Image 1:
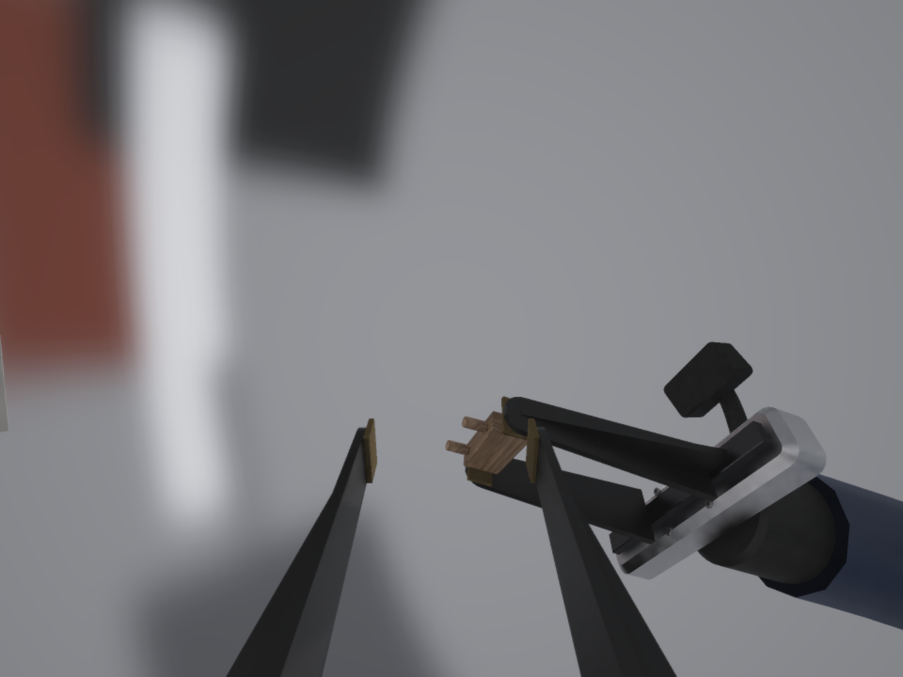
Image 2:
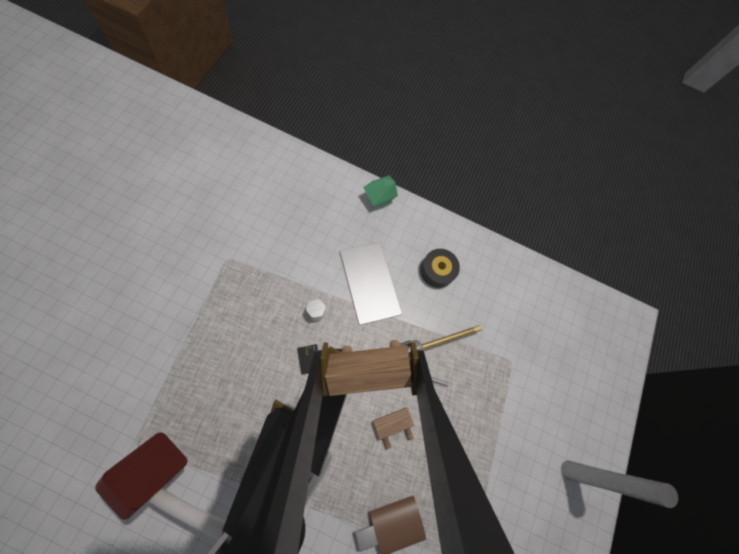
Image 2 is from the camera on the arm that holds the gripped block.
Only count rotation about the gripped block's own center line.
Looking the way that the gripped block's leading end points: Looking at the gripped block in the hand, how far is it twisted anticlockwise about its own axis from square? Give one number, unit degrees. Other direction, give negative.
8.8
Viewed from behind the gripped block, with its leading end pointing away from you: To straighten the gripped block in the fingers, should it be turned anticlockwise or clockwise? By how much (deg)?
Clockwise, 8.8°
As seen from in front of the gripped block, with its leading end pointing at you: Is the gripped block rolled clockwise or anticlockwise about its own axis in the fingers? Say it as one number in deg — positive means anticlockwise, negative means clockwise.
-8.8
